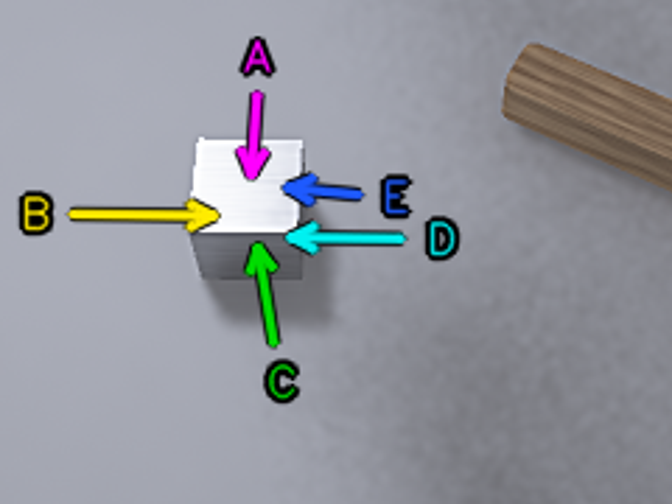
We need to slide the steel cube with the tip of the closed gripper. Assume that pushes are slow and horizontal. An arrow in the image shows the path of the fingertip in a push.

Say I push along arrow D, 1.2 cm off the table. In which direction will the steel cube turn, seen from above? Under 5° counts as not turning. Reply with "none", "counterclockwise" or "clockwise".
clockwise
